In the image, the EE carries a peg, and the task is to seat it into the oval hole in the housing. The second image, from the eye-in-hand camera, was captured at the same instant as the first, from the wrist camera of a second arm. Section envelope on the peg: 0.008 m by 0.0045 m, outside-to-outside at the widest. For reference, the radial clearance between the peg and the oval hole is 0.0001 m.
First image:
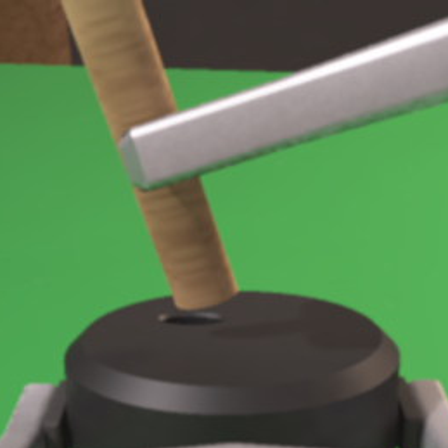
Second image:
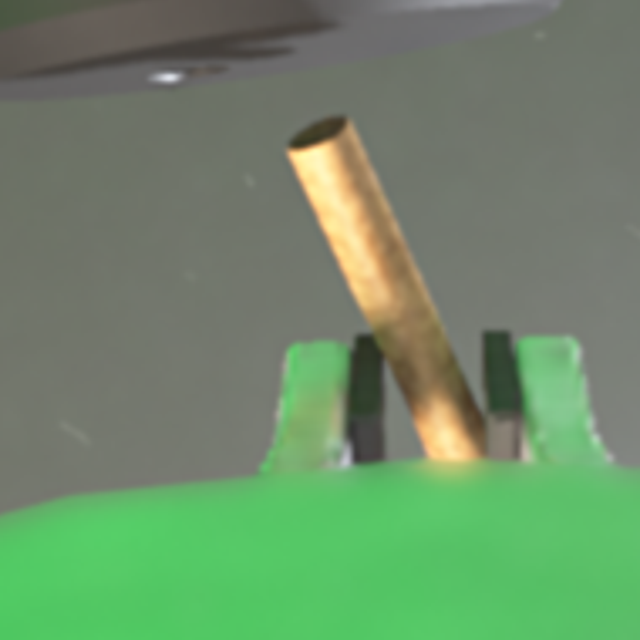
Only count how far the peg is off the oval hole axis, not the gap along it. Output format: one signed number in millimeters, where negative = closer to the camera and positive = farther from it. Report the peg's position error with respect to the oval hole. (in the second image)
-3.6
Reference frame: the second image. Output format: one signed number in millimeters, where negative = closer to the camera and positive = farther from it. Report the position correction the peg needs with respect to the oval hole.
3.6
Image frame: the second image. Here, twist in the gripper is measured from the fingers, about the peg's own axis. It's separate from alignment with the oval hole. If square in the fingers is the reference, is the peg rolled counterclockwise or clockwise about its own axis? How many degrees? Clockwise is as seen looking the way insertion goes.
4° clockwise
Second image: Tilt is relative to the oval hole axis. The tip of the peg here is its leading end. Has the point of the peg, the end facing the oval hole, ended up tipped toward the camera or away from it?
Toward the camera
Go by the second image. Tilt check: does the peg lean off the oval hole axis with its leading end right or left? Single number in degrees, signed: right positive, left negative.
-16
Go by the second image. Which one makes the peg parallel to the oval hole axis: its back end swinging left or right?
Left
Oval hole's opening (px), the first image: [191, 318]
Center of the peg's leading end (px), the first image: [207, 297]
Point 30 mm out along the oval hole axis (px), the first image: [186, 83]
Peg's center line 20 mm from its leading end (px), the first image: [154, 151]
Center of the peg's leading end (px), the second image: [318, 133]
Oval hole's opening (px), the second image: [189, 73]
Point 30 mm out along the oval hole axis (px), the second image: [257, 507]
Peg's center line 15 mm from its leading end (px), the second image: [408, 329]
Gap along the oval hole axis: 5.4 mm
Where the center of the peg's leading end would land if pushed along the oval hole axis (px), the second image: [306, 52]
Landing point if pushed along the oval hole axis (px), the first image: [207, 339]
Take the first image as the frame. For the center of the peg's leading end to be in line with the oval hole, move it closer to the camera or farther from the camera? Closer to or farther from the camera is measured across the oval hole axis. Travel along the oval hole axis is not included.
Farther
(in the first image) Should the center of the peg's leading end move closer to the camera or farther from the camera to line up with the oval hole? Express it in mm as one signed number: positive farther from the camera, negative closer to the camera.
8.5
